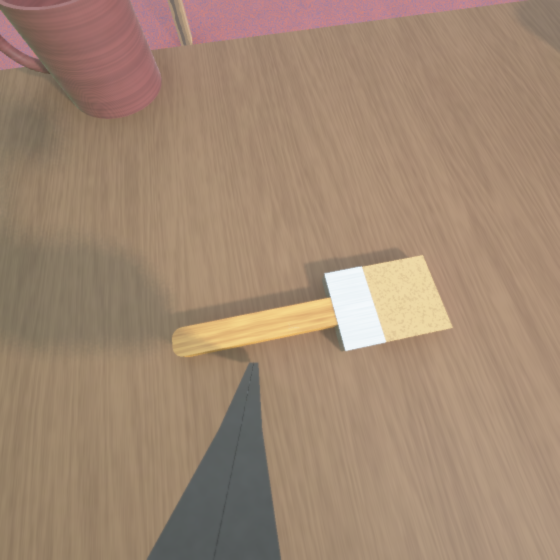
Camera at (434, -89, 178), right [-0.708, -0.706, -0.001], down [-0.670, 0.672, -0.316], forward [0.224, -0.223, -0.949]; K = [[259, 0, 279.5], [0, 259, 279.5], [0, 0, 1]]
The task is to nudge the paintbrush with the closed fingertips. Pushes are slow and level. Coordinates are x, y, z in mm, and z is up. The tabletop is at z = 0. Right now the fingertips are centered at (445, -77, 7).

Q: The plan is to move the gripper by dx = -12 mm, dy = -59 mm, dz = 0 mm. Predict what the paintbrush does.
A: It slides, and turns clockwise by about 10° (seen from above).
